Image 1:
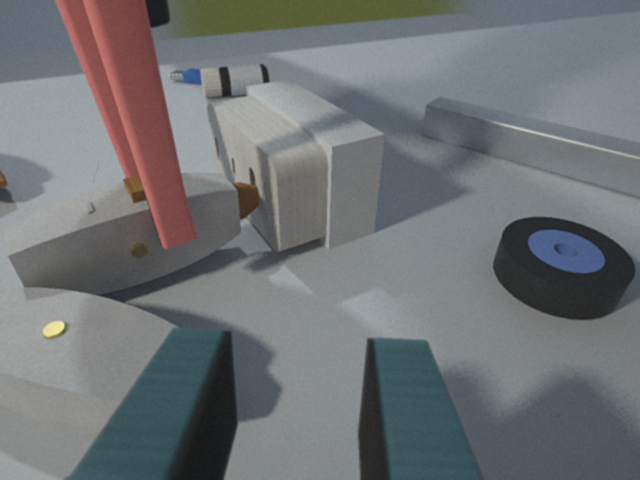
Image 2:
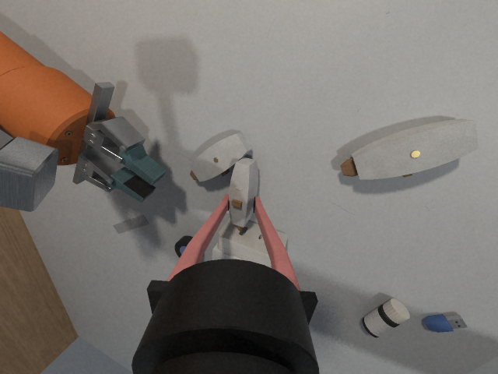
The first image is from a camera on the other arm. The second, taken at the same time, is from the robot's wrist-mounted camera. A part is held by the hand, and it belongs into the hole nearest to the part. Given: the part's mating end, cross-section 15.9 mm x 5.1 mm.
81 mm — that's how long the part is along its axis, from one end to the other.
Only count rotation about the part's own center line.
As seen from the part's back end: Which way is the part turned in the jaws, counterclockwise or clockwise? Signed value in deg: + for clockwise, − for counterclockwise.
22
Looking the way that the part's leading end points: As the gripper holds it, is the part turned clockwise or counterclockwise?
Clockwise
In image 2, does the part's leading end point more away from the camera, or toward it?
Away
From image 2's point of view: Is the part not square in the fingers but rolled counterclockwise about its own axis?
No
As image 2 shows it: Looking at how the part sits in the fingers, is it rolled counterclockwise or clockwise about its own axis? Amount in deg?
22° clockwise
